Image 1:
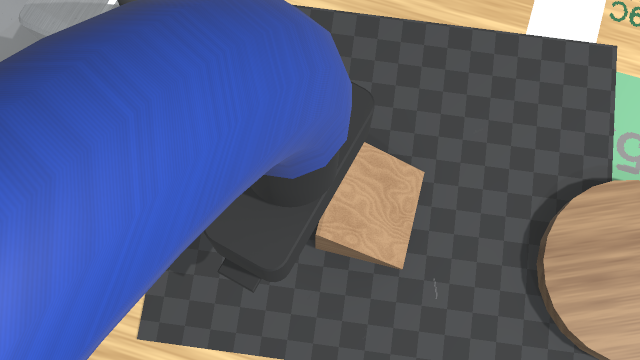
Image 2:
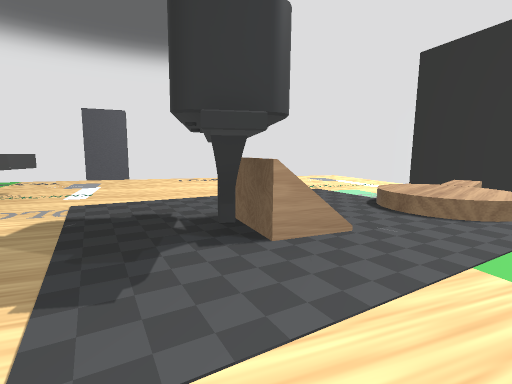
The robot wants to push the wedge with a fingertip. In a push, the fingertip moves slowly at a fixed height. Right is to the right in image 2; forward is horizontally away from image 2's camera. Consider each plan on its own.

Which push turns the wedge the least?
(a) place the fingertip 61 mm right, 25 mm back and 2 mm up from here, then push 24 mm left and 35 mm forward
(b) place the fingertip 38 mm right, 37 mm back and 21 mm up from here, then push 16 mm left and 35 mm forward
(a)

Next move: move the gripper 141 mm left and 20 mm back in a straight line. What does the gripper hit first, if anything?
Nothing

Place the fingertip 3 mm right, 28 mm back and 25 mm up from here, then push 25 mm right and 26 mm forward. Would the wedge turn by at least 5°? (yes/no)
yes

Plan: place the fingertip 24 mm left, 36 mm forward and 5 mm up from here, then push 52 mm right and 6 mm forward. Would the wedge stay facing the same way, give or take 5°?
No.

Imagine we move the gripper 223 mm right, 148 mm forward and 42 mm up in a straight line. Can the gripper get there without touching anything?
No.
